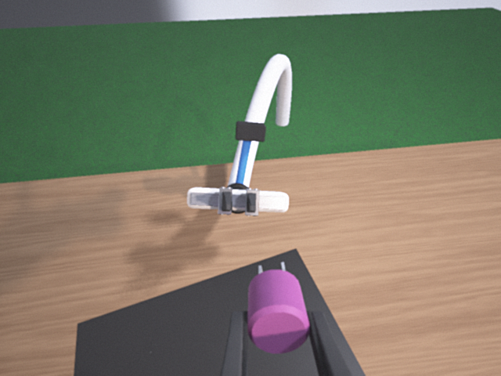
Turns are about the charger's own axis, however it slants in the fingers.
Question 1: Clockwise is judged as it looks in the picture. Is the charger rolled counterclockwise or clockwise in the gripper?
Counterclockwise
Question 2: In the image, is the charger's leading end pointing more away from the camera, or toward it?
Away
